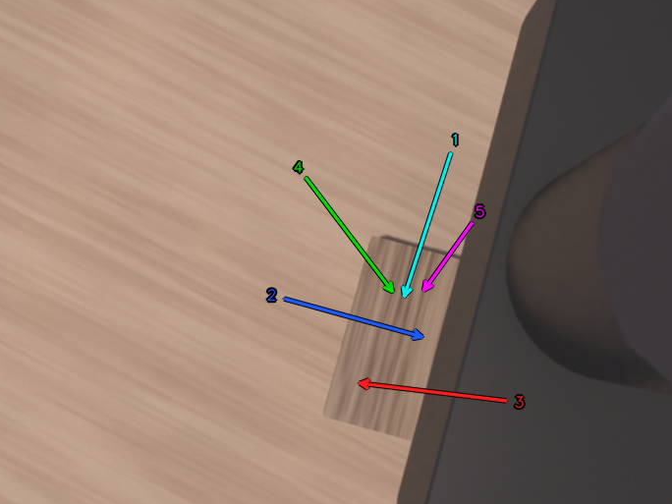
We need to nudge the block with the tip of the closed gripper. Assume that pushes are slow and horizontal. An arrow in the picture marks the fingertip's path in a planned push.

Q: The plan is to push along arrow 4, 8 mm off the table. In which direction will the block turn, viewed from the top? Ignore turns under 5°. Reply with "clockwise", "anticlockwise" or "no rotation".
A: clockwise
